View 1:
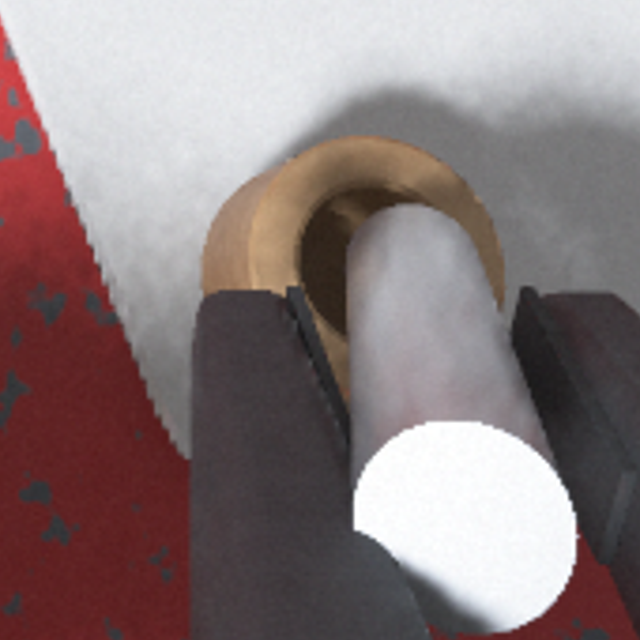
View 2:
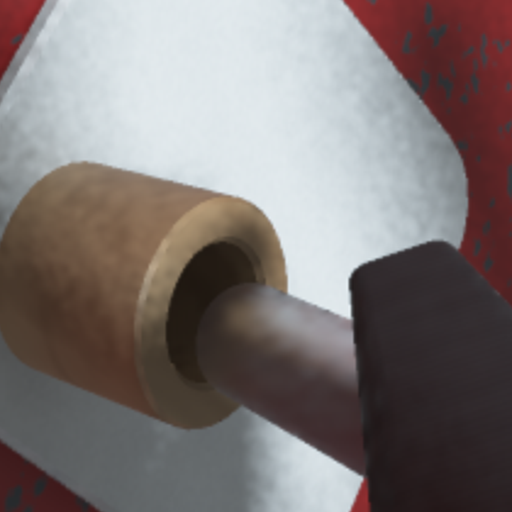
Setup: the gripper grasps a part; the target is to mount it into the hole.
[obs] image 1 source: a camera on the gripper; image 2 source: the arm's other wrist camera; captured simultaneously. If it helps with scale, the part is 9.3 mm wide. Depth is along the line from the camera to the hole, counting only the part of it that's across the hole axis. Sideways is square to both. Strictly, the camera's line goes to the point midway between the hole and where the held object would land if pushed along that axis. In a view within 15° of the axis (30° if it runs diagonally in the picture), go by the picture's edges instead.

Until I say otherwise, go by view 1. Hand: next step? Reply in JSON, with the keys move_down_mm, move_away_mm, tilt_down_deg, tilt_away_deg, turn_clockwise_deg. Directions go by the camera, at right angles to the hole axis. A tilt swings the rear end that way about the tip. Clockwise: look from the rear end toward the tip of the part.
{"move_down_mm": -0.9, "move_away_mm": -1.3, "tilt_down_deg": -13, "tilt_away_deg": 21, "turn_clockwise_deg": 0}
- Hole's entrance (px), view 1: (378, 264)
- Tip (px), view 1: (412, 269)
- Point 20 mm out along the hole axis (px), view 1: (480, 240)
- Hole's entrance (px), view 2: (217, 313)
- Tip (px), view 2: (249, 341)
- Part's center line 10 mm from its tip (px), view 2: (313, 373)
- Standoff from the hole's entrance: 3.0 mm
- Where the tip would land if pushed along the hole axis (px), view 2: (219, 331)
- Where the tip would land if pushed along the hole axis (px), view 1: (398, 272)
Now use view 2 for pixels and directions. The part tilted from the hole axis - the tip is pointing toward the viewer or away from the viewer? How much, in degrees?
24 degrees away
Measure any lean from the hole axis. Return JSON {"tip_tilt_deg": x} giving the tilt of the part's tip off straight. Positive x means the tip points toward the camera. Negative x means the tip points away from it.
{"tip_tilt_deg": -24}
